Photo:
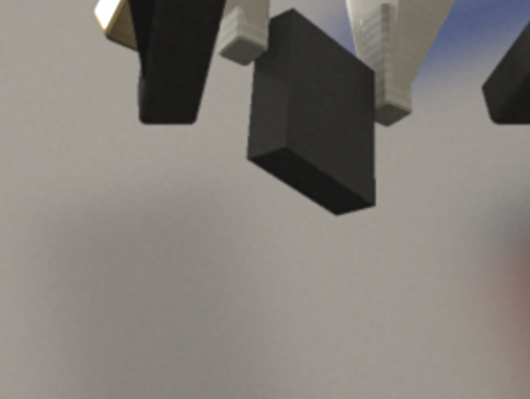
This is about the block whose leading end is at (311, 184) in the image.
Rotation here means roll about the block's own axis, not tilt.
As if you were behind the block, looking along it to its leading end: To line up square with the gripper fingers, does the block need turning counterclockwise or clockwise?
Clockwise
